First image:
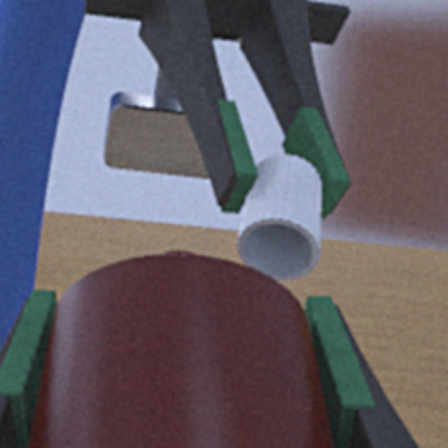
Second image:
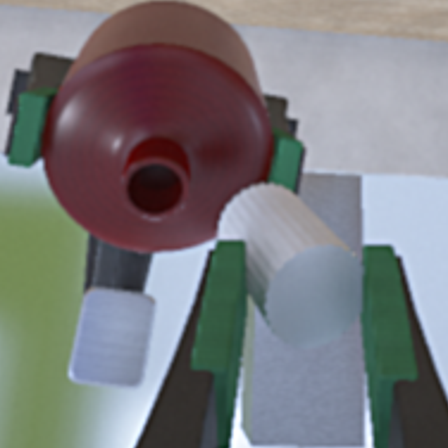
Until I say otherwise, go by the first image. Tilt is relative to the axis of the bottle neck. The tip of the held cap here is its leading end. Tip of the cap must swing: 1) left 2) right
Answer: 2
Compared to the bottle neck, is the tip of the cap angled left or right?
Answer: Left.
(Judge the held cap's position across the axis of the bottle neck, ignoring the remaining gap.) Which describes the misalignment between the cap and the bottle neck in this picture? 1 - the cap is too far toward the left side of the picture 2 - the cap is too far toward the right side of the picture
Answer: 2
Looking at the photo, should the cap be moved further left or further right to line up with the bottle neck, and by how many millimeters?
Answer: Further left, 26.3 mm
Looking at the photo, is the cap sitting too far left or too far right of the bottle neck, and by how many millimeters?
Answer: Too far right, 26.3 mm
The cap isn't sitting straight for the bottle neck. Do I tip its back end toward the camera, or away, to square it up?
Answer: Toward
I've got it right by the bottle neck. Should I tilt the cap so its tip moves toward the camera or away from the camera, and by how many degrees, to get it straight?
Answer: Tip away from the camera, 10°
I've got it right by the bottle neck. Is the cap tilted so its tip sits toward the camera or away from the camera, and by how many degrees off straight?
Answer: Tip toward the camera, 10°
